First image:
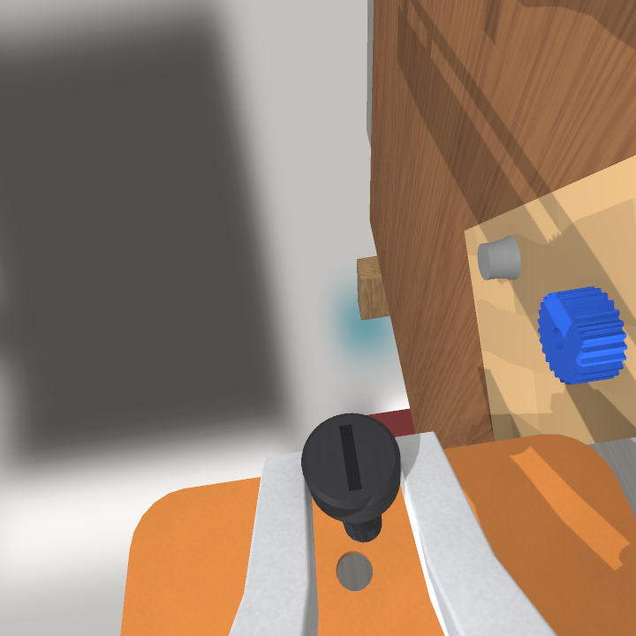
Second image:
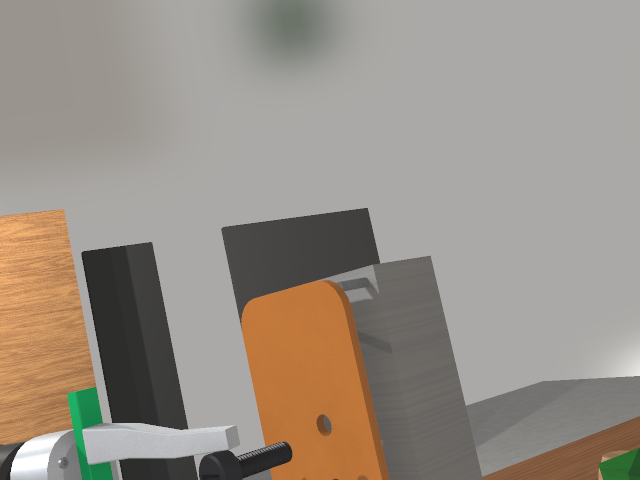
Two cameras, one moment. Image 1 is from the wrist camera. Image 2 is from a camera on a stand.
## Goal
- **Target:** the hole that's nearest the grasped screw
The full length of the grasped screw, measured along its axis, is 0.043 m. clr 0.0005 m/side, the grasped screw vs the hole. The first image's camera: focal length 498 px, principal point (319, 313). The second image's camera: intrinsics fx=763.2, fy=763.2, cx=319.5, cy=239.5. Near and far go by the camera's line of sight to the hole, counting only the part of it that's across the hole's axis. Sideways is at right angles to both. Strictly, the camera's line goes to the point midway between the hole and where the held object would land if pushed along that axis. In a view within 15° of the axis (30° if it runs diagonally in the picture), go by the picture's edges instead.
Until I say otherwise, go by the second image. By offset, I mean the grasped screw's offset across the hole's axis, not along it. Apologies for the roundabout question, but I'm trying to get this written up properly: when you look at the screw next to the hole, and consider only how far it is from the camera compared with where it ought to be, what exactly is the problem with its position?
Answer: It's too close to the camera

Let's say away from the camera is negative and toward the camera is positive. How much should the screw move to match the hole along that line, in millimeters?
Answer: -4 mm

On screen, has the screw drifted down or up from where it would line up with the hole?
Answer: Down

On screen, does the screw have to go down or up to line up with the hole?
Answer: Up

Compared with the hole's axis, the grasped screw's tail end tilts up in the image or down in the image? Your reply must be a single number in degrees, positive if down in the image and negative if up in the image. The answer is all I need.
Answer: 0

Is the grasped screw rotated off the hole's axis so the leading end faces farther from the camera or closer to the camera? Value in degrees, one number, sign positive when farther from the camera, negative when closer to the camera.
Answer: 2
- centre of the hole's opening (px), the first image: (354, 570)
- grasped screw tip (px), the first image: (363, 522)
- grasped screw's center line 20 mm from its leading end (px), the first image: (358, 496)
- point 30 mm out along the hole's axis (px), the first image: (348, 548)
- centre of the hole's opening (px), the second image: (324, 425)
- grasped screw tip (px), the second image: (285, 451)
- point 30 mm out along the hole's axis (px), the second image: (277, 441)
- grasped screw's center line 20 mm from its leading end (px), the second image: (252, 463)
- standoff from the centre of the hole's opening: 30 mm
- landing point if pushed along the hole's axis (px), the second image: (333, 434)
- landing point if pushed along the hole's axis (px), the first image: (366, 548)
